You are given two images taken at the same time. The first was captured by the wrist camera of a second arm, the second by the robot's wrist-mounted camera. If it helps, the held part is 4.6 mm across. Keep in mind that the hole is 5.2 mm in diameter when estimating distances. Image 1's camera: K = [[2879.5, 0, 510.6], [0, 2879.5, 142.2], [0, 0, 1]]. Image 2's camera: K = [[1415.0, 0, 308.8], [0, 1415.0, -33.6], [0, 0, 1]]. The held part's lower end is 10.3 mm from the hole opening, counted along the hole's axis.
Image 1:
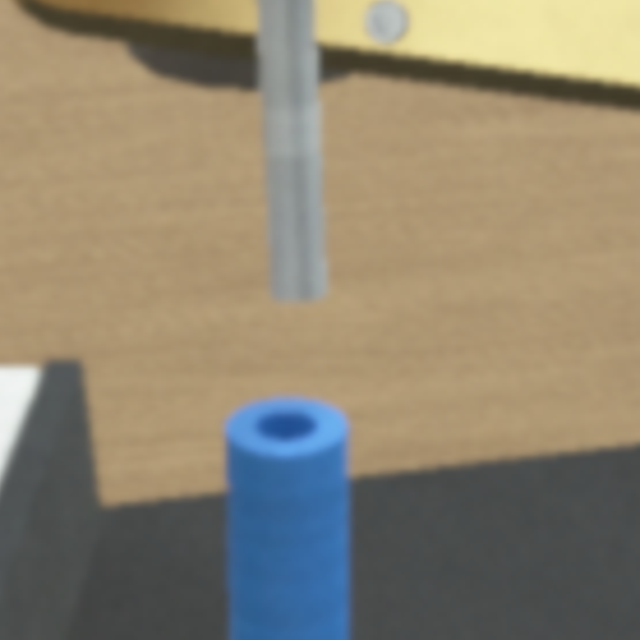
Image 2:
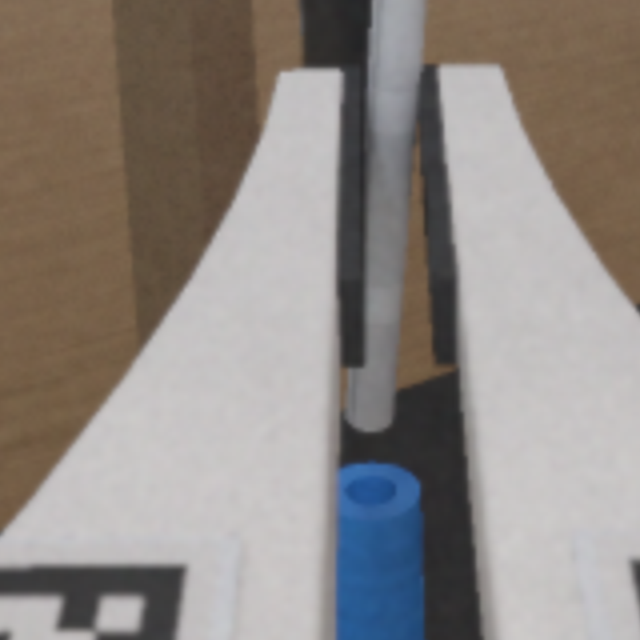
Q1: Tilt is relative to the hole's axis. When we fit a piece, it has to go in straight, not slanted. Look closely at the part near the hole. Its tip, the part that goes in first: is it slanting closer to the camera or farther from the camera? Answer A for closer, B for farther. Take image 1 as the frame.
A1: A
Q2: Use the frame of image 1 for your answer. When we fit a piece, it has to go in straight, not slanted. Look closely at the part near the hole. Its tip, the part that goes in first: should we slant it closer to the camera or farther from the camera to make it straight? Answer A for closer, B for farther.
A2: B
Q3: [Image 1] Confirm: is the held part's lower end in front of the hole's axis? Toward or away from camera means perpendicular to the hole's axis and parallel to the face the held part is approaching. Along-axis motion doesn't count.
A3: No
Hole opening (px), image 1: [286, 426]
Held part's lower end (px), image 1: [298, 294]
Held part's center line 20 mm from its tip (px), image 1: [287, 52]
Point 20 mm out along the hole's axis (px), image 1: [283, 200]
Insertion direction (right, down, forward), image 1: [-0.02, 0.93, 0.38]
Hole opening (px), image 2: [370, 490]
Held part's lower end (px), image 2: [369, 415]
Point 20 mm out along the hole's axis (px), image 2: [363, 305]
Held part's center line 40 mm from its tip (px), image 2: [397, 35]
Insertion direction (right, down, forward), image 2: [0.04, 0.98, 0.21]
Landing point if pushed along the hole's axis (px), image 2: [372, 511]
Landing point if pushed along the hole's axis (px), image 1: [300, 407]
